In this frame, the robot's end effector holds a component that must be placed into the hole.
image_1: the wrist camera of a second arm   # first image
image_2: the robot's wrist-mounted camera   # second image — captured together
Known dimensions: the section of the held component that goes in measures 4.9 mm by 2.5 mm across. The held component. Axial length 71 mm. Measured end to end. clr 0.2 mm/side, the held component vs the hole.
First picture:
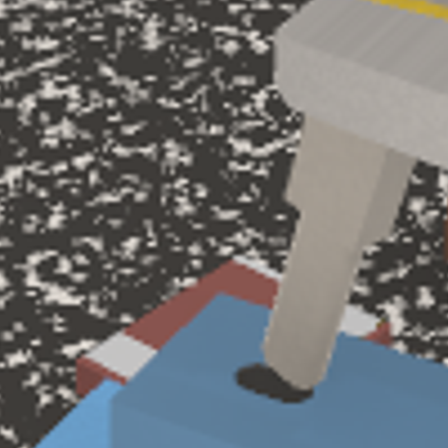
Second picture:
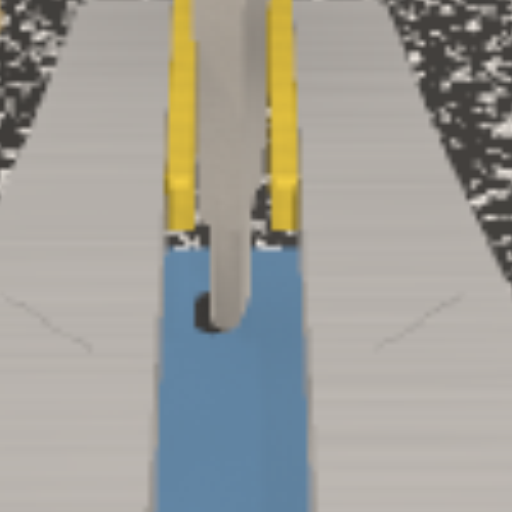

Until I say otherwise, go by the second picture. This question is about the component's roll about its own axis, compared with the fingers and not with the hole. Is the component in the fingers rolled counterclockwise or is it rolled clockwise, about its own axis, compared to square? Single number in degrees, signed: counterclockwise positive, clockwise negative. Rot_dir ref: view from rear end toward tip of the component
-17

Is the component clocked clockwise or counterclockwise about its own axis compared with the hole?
clockwise

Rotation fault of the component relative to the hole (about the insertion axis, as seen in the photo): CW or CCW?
CW

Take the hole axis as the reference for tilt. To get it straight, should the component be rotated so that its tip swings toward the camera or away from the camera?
Toward the camera
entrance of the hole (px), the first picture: (274, 383)
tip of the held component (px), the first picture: (290, 369)
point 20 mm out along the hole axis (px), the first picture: (284, 123)
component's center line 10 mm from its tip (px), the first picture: (325, 255)
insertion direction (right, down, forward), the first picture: [0.01, 0.83, 0.55]
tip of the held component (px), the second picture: (230, 310)
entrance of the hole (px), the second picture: (214, 312)
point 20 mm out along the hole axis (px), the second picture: (213, 101)
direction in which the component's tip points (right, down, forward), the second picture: [0.00, 0.73, 0.68]
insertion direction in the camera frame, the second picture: [0.01, 0.86, 0.51]
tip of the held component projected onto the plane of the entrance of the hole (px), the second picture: (230, 316)
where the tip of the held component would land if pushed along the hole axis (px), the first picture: (290, 376)

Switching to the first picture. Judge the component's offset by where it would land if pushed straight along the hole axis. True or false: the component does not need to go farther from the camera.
True

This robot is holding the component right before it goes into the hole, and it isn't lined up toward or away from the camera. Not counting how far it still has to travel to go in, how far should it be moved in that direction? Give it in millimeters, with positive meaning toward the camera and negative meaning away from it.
+0.9 mm

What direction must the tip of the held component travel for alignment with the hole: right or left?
left
